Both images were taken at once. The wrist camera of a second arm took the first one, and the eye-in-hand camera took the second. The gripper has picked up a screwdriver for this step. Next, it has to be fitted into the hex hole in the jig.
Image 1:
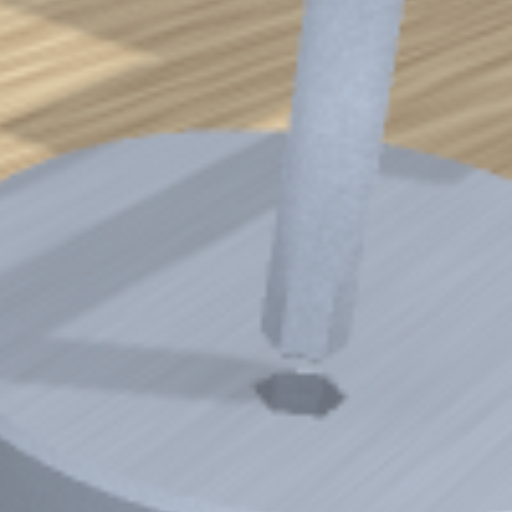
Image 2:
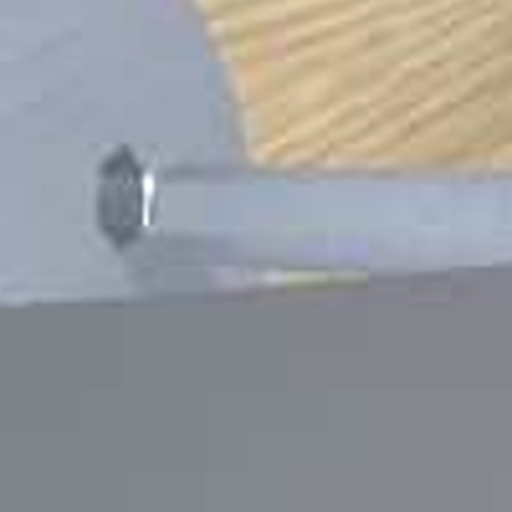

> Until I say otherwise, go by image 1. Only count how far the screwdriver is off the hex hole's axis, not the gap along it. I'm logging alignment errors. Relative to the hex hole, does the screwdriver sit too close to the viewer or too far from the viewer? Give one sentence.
It sits too far from the viewer.
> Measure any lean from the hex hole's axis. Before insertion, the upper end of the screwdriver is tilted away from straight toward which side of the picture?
Right
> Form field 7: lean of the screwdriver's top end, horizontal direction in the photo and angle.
Right, 2°
